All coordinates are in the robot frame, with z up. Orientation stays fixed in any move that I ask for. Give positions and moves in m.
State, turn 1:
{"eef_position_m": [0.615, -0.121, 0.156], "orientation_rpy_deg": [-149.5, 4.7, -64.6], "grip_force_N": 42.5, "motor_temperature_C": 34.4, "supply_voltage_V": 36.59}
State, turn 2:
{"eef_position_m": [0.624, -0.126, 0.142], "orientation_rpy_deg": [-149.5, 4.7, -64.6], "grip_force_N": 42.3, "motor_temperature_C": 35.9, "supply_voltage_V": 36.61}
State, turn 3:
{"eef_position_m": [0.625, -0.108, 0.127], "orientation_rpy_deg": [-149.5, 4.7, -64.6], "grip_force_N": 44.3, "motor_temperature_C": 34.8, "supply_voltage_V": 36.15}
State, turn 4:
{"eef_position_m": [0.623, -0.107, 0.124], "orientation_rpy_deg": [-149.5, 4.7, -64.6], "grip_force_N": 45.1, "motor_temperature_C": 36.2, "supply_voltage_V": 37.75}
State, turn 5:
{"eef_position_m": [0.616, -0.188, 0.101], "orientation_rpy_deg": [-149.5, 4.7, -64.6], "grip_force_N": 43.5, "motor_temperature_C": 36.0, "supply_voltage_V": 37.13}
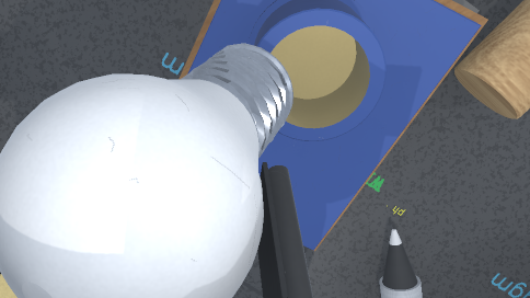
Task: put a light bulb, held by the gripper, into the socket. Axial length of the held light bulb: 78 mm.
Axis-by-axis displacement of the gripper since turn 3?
[-0.009, -0.080, -0.026]
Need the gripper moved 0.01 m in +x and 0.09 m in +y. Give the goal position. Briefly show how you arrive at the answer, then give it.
Now at [0.616, -0.188, 0.101]
Move by [0.010, 0.090, 0.000]
x: 0.616 + 0.010 = 0.626
y: -0.188 + 0.090 = -0.098
z: 0.101 + 0.000 = 0.101
Final answer: [0.626, -0.098, 0.101]
